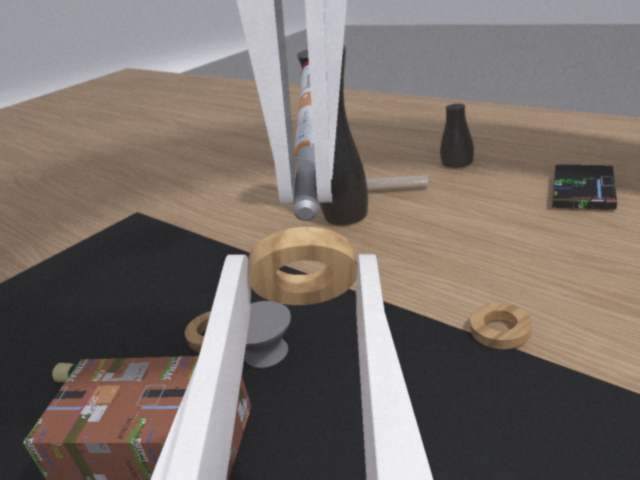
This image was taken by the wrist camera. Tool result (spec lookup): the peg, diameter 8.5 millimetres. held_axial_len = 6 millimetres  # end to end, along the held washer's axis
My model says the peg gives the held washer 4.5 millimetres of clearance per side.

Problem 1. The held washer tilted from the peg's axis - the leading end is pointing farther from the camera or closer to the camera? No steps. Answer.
closer

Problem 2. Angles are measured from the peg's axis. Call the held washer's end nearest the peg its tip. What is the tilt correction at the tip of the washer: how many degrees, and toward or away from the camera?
17.0° away from the camera

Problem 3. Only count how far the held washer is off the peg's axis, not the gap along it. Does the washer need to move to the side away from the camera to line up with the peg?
Yes

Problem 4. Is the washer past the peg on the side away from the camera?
No

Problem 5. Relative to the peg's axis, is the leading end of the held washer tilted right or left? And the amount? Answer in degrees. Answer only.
left, 6.2°

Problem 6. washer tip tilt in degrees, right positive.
-6.2

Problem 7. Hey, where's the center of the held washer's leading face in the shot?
(302, 259)

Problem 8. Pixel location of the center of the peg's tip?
(305, 213)

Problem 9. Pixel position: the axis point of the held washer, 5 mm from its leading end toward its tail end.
(303, 273)

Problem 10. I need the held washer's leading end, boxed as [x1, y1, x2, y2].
[248, 226, 355, 287]

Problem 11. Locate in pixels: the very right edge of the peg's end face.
(312, 213)

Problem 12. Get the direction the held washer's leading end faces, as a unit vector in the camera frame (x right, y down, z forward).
[-0.08, -0.80, 0.59]

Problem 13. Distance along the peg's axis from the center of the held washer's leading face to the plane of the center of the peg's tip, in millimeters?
27 mm

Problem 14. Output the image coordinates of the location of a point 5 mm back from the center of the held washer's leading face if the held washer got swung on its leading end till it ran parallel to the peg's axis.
(301, 269)

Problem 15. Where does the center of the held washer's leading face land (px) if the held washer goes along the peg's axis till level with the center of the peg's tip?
(304, 209)
